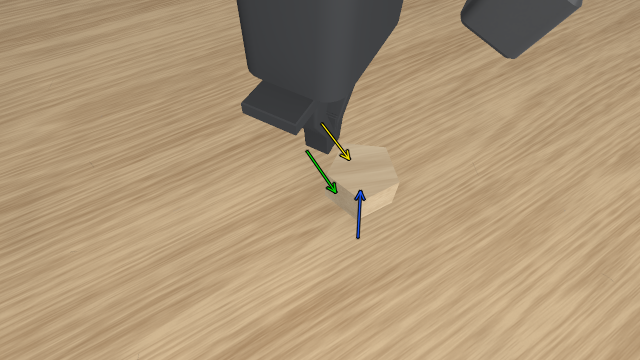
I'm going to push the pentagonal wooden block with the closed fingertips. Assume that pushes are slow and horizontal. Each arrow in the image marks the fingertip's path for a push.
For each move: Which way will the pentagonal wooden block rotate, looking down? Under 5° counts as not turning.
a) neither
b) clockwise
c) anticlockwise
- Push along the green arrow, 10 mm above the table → c
